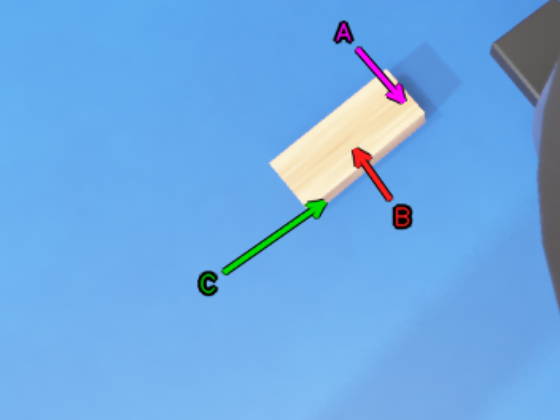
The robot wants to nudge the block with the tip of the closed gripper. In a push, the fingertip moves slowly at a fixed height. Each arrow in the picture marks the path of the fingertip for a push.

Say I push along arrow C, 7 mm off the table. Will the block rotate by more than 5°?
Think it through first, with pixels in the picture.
The push goes from (225, 271) to (322, 203).
In the picture, it goes mostly right.
The center of mass is at (349, 142).
The push's line passes below the center of mass.
Pushing right, below the center of mass, turns it counterclockwise.
Answer: Yes
